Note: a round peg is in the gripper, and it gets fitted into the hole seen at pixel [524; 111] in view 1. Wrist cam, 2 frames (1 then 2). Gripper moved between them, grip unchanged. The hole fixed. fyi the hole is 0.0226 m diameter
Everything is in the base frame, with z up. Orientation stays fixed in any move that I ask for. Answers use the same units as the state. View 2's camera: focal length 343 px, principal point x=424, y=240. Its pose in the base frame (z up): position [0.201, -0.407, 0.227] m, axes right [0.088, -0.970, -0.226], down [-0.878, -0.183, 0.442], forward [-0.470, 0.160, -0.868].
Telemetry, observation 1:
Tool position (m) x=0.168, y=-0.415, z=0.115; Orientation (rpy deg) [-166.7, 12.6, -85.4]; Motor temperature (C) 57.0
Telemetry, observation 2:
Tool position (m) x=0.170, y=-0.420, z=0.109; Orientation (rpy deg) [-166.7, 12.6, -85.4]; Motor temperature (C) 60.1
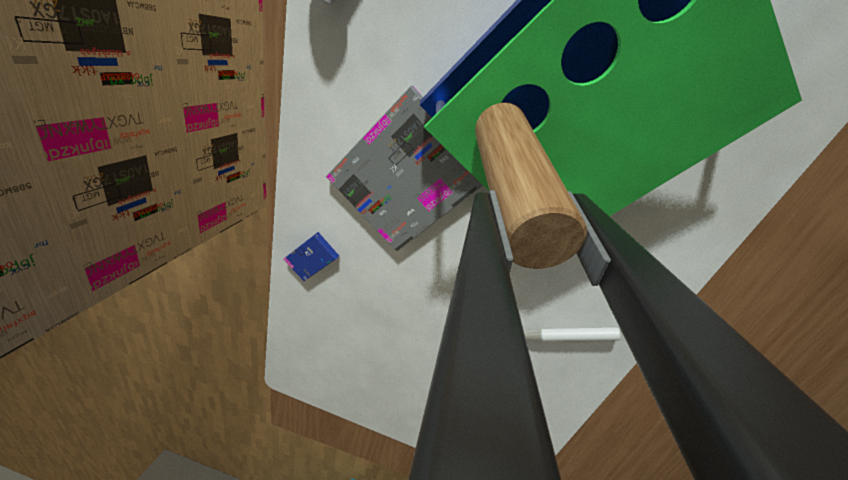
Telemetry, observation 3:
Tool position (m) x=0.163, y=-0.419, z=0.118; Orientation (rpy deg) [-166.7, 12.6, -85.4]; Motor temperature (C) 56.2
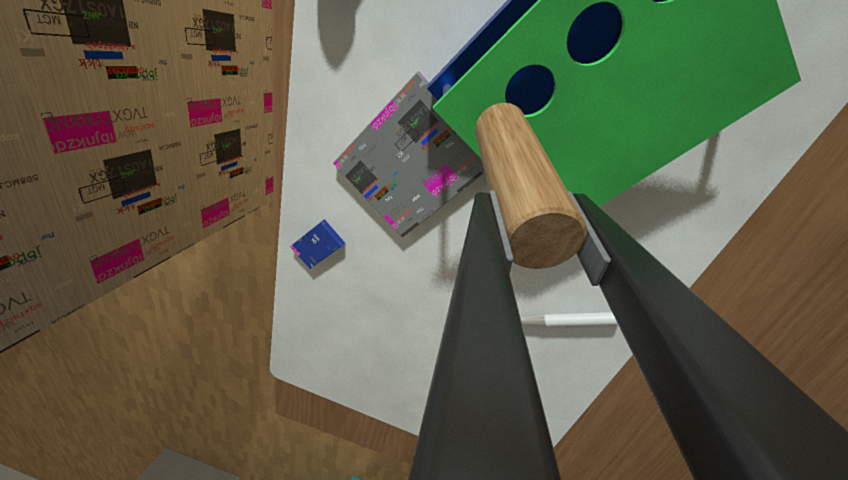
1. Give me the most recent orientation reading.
[-166.7, 12.6, -85.4]

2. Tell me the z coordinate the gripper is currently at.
0.118

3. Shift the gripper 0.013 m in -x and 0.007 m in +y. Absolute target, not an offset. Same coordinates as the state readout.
x=0.150, y=-0.412, z=0.118
